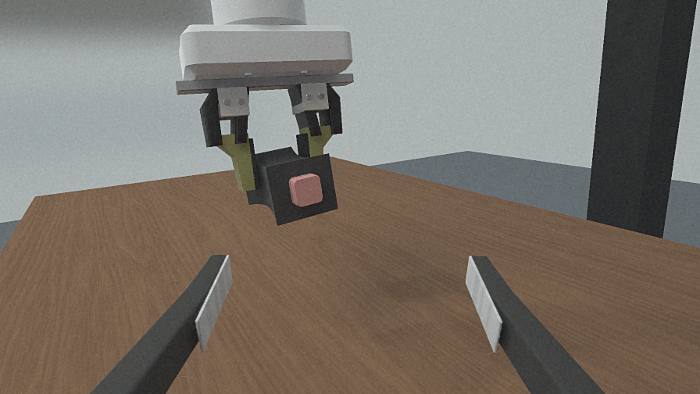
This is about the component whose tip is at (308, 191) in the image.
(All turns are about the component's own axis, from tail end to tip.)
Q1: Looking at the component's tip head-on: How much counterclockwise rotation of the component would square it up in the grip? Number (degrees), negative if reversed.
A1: -5
